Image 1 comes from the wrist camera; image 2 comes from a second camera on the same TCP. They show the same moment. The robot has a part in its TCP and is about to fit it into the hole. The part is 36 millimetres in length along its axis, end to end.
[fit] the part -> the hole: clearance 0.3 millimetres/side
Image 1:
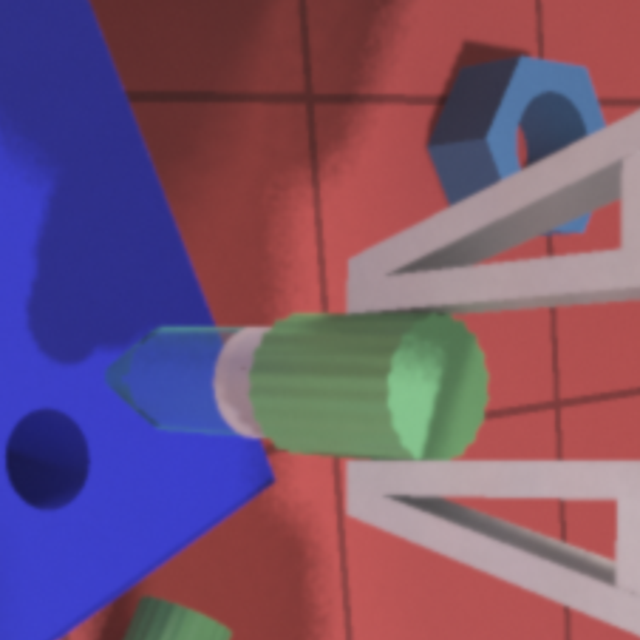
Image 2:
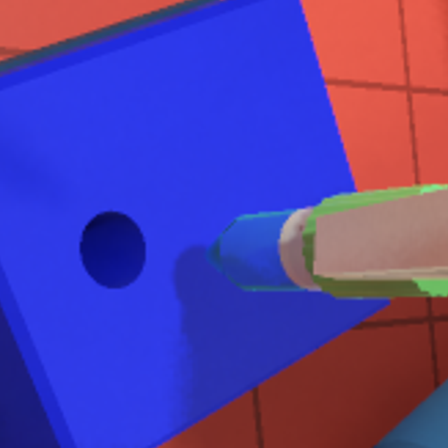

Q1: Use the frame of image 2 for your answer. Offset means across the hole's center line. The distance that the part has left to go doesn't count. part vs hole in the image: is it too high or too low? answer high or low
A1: low
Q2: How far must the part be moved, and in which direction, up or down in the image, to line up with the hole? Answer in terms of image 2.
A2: 1.2 mm up
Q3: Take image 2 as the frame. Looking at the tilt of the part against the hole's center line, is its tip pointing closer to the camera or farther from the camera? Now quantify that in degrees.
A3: farther, 3°
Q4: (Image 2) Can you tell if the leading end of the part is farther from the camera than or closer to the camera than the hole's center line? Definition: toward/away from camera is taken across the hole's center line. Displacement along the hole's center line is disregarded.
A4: farther
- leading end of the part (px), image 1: [114, 376]
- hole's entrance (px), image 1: [48, 459]
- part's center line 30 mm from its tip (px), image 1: [371, 386]
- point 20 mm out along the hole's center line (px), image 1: [195, 459]
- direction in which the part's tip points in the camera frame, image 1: [-0.71, -0.12, 0.69]
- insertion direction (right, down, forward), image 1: [-0.72, -0.06, 0.70]
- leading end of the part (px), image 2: [212, 255]
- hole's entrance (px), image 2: [113, 250]
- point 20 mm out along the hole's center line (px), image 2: [223, 243]
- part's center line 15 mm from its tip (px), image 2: [294, 249]
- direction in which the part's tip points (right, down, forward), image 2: [-0.67, -0.06, 0.74]
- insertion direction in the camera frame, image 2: [-0.71, -0.06, 0.70]
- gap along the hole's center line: 9.4 mm
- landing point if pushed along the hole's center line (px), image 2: [163, 257]
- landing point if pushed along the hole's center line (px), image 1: [48, 380]
